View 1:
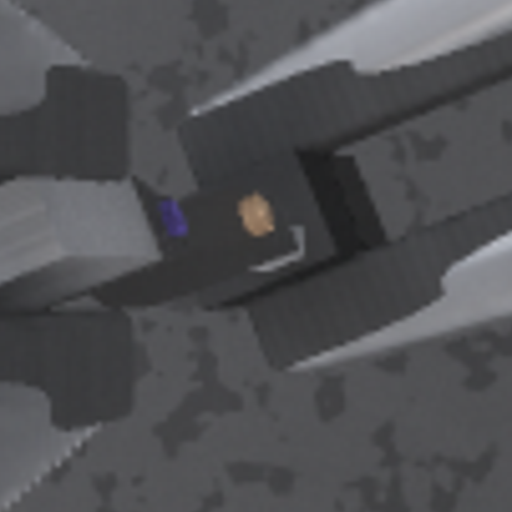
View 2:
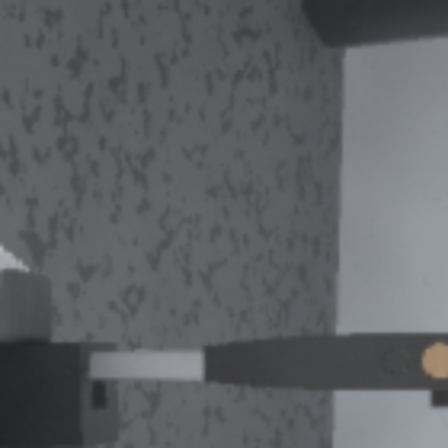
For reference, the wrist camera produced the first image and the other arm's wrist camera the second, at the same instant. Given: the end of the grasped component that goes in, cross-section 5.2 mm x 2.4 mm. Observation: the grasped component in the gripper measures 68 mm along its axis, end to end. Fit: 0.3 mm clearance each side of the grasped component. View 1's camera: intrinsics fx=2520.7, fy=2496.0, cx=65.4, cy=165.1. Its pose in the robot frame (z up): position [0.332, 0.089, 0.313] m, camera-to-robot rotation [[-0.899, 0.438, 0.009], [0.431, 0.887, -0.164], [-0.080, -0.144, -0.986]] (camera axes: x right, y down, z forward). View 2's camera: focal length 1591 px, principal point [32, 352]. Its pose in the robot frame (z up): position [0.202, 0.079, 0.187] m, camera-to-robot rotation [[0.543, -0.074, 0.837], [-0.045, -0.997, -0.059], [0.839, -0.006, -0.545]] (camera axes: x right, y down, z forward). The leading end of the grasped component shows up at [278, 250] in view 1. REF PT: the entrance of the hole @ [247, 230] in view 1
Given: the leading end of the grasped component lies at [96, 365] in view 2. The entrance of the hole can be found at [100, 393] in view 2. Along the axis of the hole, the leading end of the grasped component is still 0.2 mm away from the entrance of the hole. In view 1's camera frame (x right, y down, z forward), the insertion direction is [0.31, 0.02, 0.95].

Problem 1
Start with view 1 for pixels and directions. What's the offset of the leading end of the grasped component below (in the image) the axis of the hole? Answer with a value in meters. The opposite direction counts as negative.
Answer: 0.0016
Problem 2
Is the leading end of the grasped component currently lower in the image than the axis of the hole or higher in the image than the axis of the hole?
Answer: Lower
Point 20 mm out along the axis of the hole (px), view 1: [179, 230]
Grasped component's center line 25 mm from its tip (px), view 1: [193, 249]
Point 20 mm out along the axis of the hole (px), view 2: [328, 389]
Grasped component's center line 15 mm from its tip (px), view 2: [267, 363]
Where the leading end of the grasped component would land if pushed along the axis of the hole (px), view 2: [94, 365]
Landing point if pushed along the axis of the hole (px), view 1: [279, 250]
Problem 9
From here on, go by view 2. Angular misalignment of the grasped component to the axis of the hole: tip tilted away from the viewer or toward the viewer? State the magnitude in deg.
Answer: 0°
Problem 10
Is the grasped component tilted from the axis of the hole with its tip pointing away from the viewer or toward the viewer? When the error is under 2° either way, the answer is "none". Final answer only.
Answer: none
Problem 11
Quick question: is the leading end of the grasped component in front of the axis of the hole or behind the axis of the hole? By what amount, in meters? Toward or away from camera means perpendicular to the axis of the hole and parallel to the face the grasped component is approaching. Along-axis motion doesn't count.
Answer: 0.0018 m in front
